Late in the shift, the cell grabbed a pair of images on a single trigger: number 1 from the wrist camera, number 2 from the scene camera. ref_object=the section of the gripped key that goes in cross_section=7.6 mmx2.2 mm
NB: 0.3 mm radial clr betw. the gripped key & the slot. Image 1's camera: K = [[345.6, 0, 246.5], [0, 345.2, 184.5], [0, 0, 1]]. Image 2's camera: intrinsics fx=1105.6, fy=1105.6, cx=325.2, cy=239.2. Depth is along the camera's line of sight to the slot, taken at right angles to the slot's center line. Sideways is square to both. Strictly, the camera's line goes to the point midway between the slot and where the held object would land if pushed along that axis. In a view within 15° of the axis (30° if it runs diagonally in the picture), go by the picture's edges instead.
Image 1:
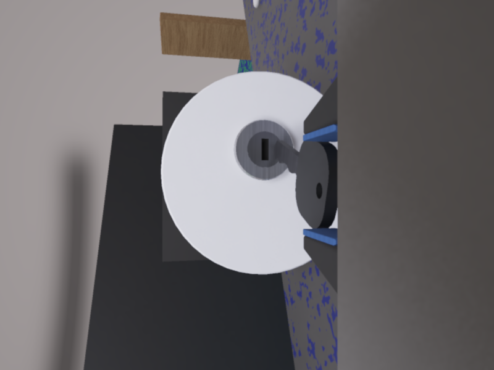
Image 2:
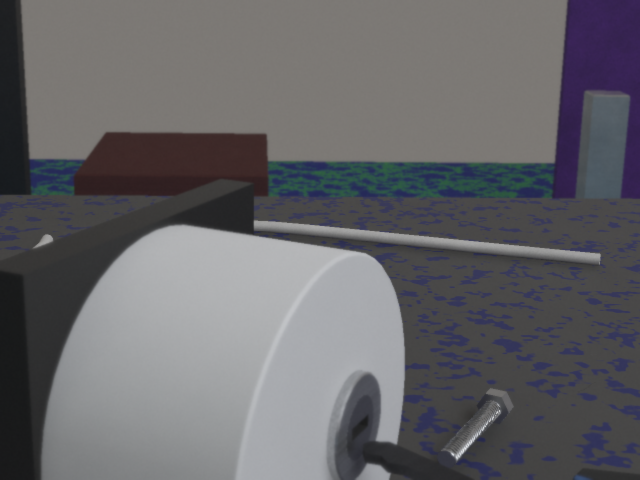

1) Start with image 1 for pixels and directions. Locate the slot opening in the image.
(265,149)

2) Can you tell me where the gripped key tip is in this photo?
(277,148)

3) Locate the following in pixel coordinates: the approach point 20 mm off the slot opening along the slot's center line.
(279,142)

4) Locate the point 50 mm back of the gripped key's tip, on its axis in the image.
(330,195)

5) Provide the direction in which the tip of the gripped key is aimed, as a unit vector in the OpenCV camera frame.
[-0.17, -0.32, 0.93]

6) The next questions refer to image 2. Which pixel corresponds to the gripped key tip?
(366,447)

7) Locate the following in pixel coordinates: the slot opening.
(360,427)

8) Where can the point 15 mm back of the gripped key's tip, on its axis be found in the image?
(422,473)

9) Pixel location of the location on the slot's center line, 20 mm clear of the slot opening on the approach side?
(452,448)

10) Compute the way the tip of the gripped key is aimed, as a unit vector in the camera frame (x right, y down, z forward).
[-0.70, -0.21, 0.68]

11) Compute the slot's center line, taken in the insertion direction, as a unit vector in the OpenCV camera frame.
[-0.90, -0.14, 0.41]

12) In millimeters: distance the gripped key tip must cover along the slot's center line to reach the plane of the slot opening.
1.5 mm

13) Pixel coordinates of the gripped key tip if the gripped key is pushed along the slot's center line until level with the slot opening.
(359,445)

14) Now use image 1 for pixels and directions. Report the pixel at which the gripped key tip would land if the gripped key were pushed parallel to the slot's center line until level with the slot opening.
(275,149)

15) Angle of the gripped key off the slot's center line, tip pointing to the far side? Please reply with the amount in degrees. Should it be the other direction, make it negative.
9

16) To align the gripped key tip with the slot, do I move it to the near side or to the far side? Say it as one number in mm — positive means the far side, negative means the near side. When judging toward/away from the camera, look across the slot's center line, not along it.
-3.9

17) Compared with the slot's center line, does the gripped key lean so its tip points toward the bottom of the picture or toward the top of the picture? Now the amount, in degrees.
up, 18°

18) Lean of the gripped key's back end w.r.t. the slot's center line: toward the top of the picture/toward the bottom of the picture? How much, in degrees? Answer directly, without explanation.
down, 18°

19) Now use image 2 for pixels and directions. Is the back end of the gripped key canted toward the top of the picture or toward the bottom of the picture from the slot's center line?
down

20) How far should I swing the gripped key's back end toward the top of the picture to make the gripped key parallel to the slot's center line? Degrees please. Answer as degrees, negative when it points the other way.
9
